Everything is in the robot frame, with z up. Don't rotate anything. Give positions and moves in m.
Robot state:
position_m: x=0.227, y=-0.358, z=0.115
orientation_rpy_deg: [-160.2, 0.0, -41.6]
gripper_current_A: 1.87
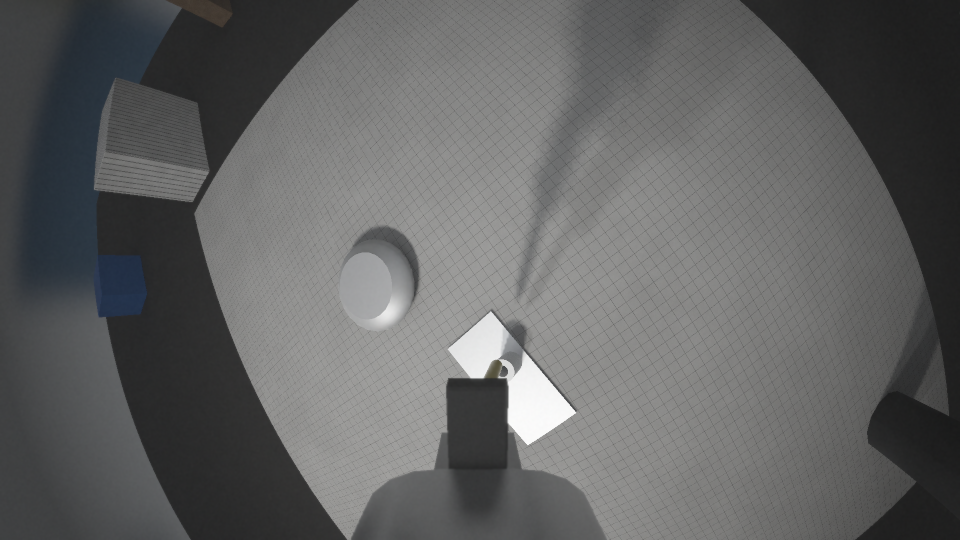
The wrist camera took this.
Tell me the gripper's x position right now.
0.227
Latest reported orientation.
[-160.2, 0.0, -41.6]
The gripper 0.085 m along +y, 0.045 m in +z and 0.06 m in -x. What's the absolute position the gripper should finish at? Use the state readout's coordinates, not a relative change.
x=0.167, y=-0.273, z=0.160
